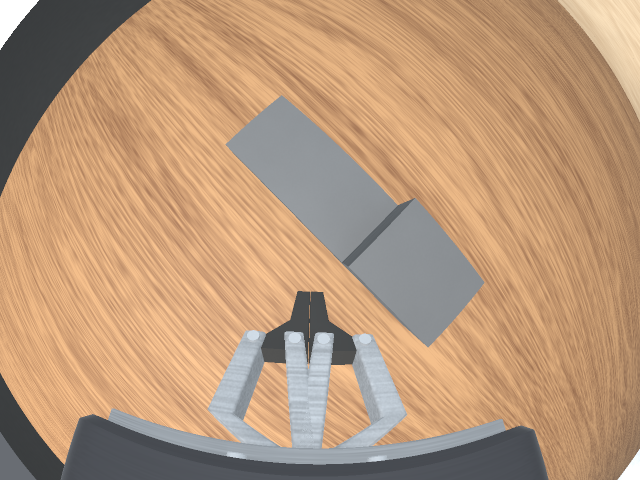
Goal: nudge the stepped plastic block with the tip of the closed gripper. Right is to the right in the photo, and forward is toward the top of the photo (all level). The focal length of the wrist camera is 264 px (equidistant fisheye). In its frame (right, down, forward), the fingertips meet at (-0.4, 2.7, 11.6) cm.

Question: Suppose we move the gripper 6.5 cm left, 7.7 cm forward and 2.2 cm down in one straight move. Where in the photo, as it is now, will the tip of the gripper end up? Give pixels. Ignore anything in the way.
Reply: (198, 152)

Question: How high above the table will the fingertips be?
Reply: 1.1 cm

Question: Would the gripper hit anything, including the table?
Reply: No

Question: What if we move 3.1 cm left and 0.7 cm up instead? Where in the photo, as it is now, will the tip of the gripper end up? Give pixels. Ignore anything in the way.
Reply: (237, 302)

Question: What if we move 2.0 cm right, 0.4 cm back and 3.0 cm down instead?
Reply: (345, 294)

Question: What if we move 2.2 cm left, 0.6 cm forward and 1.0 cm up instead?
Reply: (256, 289)

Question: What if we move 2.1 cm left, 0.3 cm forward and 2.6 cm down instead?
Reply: (270, 283)
